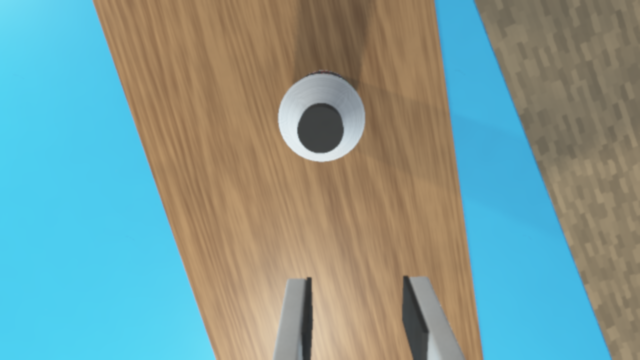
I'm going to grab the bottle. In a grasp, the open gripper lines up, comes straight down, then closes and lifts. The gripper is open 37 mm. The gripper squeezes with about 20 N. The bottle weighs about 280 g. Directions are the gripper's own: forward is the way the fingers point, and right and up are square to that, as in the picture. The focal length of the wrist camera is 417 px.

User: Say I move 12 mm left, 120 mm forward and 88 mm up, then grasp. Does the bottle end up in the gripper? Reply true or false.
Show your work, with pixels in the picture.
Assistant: Open fingertips: [295, 72] and [354, 71]
Their height above the table: 142 mm
Way in: clear.
Between the pads: nothing. They close 9 mm to the side of it.
Answer: false

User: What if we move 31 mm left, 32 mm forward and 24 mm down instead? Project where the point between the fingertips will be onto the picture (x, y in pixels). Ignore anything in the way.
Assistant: [292, 306]

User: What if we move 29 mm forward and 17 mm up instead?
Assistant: [353, 232]

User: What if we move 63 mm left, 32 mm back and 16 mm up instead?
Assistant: [174, 311]

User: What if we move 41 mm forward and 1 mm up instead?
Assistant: [351, 251]
